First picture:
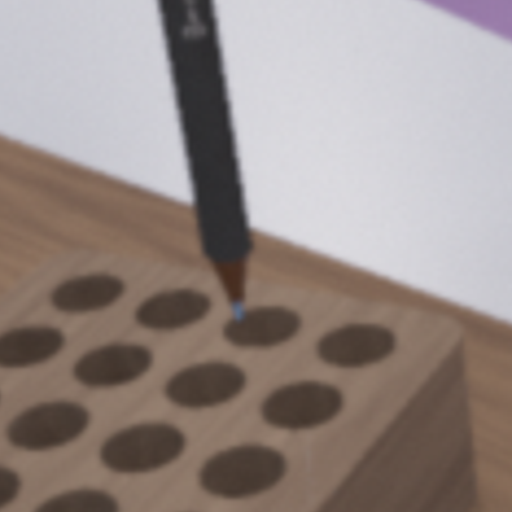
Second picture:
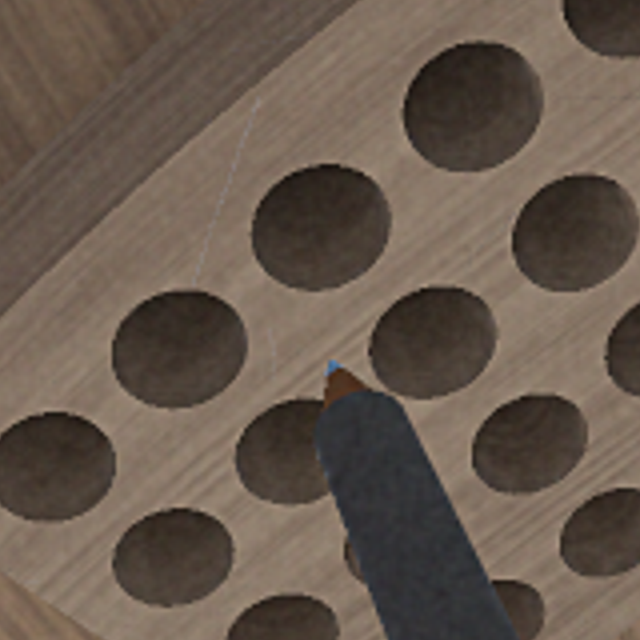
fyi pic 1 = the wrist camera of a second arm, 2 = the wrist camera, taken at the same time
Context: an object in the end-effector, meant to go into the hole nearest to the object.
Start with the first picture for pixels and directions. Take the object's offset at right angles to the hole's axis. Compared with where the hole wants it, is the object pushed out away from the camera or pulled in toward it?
Pushed out
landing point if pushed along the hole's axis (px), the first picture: (267, 463)
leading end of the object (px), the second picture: (332, 364)
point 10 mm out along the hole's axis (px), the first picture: (232, 422)
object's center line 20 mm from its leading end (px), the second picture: (381, 478)
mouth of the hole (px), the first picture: (242, 470)

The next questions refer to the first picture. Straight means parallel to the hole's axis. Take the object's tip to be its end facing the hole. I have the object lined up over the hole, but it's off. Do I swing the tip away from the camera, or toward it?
Toward the camera.

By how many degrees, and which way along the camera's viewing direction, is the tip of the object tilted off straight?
4° away from the camera
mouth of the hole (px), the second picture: (321, 228)
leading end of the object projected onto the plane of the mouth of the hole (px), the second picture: (280, 230)
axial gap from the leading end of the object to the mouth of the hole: 29.0 mm
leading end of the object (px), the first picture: (239, 317)

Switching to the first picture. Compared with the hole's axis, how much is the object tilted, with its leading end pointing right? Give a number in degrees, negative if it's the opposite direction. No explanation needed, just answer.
-1
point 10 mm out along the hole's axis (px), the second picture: (339, 269)

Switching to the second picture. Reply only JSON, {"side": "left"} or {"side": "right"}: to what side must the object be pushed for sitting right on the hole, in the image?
{"side": "right"}

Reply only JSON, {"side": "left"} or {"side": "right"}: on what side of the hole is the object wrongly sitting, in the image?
{"side": "left"}
